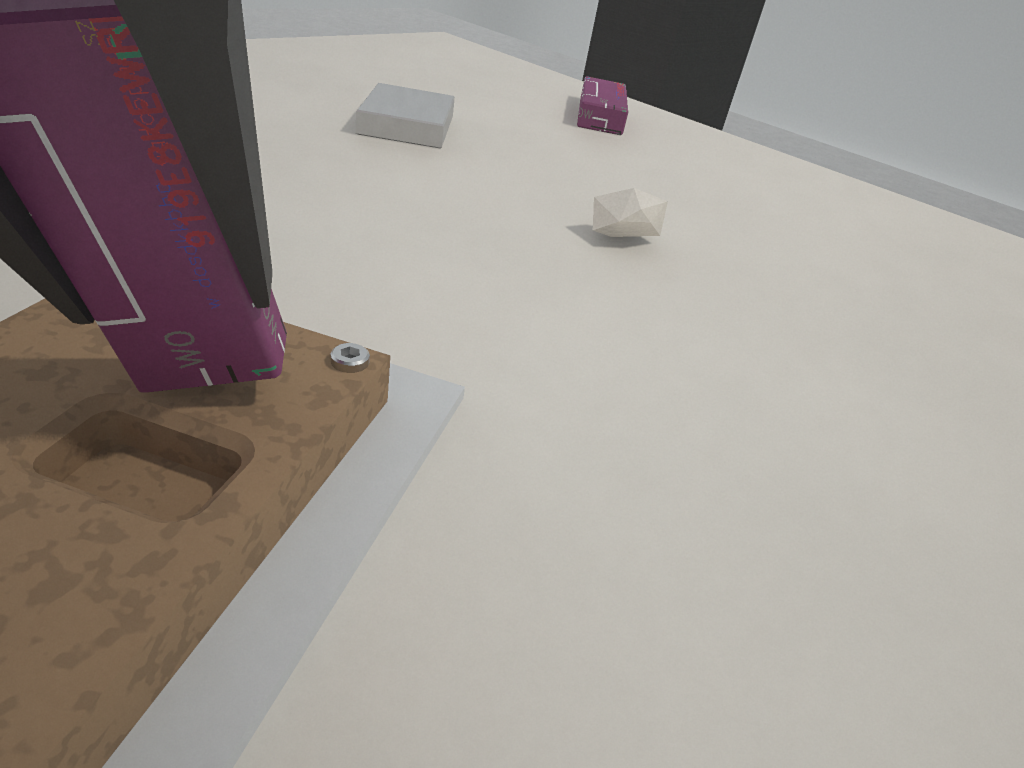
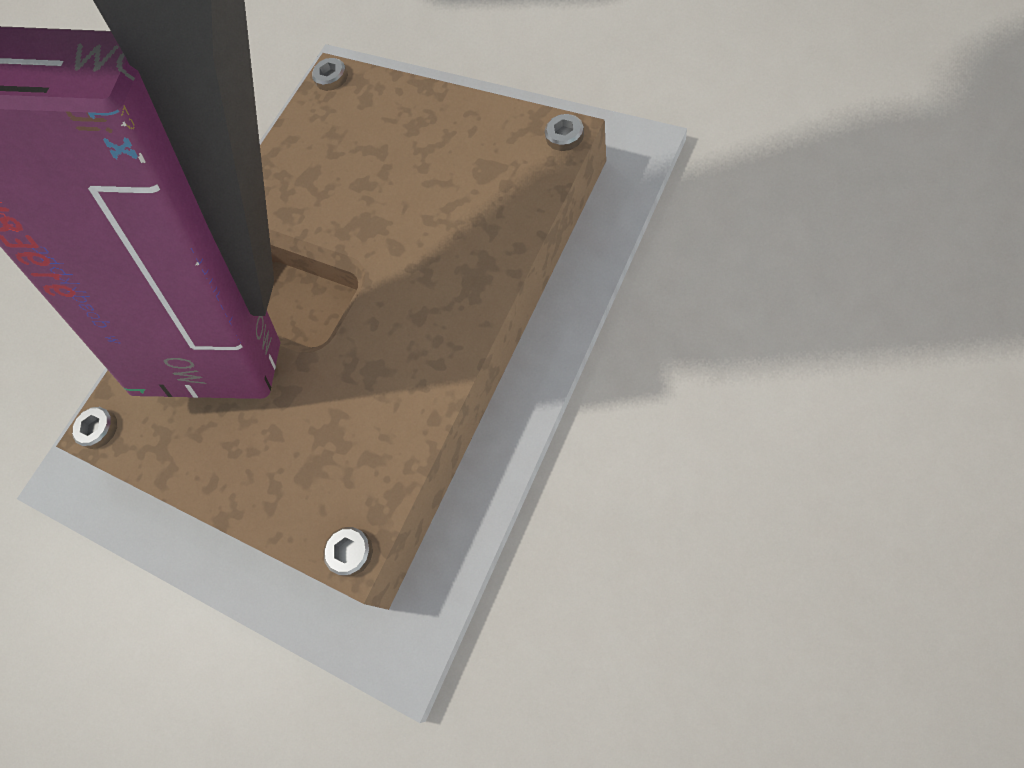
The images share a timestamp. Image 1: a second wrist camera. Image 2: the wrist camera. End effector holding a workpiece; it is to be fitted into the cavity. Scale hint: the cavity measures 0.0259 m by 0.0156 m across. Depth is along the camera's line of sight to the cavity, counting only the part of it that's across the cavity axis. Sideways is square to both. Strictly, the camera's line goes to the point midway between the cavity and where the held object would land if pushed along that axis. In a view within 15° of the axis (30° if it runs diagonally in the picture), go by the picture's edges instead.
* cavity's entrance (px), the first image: [138, 451]
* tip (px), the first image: [216, 363]
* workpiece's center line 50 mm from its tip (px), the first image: [65, 43]
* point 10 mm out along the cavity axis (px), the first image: [126, 398]
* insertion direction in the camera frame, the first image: [-0.16, 0.79, 0.59]
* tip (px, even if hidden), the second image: [207, 368]
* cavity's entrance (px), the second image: [278, 286]
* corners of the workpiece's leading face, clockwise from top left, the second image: [151, 340], [276, 343], [265, 396], [134, 394]
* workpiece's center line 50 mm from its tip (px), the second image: [41, 104]
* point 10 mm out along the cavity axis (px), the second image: [249, 255]
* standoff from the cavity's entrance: 4.2 mm
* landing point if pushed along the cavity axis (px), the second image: [221, 378]
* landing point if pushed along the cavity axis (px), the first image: [219, 383]
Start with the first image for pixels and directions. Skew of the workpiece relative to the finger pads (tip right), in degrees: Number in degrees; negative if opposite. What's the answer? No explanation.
1
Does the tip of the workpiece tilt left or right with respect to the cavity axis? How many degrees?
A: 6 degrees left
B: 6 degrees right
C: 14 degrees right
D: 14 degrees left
C
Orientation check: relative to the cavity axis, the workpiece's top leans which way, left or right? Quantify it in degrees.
left, 14 degrees
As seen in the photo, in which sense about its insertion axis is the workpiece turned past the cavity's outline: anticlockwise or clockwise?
anticlockwise
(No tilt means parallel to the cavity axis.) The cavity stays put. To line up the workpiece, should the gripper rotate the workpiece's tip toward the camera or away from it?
Rotate the tip 4° toward the camera.
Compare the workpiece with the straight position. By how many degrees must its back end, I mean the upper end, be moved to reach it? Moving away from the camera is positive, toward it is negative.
+4°
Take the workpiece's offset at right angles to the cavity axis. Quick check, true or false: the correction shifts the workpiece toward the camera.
True
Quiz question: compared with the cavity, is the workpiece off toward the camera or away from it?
Away from it
